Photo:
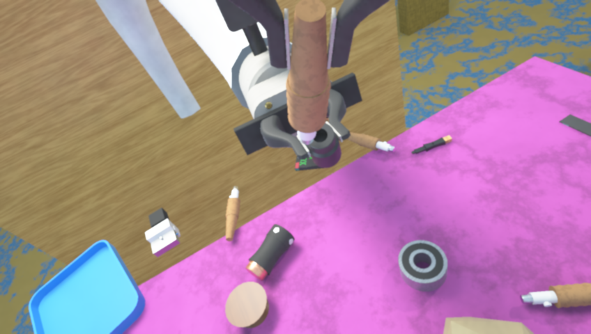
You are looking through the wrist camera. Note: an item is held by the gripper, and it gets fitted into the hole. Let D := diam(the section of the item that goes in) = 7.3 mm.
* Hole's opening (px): (319, 135)
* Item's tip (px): (306, 138)
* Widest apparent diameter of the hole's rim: 15 px
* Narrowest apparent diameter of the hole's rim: 14 px
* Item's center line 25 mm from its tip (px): (307, 115)
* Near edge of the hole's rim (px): (322, 141)
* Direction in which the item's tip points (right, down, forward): [0.02, 0.35, 0.94]
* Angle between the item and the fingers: 0 degrees
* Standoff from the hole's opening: 0.0046 m
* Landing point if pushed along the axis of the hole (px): (308, 142)
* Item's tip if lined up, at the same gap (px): (318, 131)

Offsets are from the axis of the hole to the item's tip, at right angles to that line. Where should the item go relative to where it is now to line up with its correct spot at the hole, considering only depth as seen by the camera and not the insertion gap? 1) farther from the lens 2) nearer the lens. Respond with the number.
1

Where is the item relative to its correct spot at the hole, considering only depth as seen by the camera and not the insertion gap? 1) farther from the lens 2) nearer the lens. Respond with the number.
2

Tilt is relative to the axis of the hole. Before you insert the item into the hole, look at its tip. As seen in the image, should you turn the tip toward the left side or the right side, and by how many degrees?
The right side, 11 degrees

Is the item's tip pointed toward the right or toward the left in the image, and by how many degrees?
Toward the left, 11°
